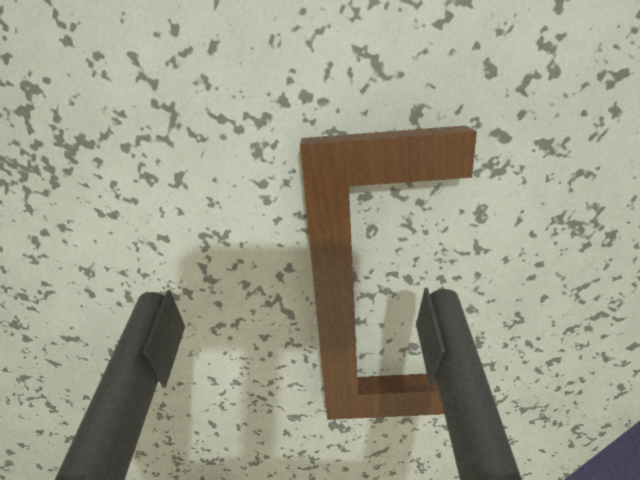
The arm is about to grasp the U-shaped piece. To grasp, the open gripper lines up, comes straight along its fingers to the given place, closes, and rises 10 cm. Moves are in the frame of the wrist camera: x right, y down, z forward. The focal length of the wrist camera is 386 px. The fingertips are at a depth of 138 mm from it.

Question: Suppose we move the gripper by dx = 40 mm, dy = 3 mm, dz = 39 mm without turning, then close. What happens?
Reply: It's held firmly, and lifts cleanly.

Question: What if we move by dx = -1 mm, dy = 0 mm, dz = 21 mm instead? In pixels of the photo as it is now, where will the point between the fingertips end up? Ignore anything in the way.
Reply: (300, 298)
